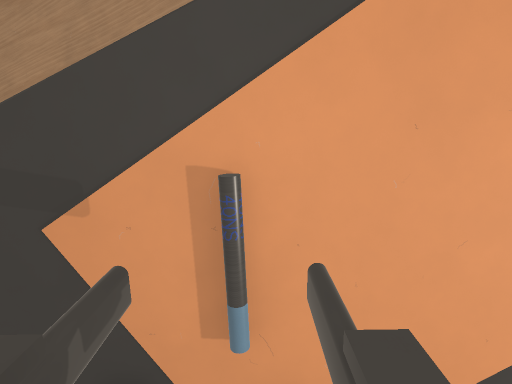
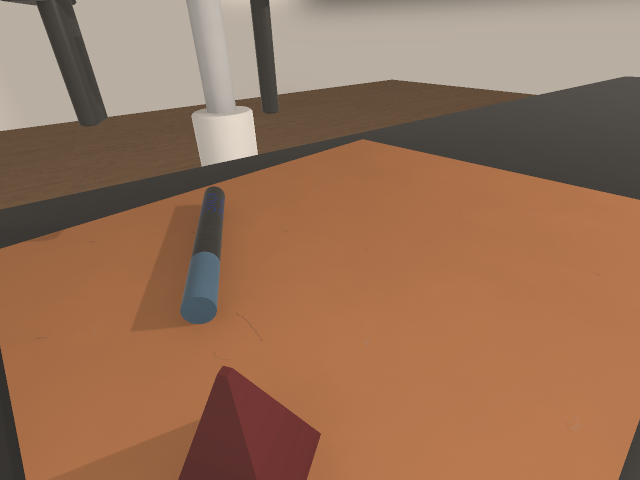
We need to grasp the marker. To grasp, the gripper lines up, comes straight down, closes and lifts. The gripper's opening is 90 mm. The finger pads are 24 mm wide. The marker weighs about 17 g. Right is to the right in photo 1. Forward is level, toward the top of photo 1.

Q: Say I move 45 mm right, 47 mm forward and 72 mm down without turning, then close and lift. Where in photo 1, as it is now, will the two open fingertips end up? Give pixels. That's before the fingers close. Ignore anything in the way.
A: [230, 174] and [355, 172]

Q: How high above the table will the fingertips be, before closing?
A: 6 mm

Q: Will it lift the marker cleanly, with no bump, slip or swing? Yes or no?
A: No

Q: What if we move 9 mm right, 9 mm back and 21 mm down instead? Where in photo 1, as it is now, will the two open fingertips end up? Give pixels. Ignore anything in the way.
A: [162, 281] and [315, 279]

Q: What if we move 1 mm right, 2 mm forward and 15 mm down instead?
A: [143, 269] and [304, 266]

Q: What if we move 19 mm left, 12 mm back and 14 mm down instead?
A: [109, 293] and [268, 290]

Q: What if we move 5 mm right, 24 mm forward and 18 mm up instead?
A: [121, 256] and [328, 253]

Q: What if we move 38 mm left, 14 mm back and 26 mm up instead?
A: [20, 346] and [227, 343]

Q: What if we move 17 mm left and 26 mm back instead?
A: [102, 331] and [272, 328]

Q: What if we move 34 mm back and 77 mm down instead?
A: [174, 275] and [288, 273]

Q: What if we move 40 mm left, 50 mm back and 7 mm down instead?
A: [72, 360] and [230, 357]
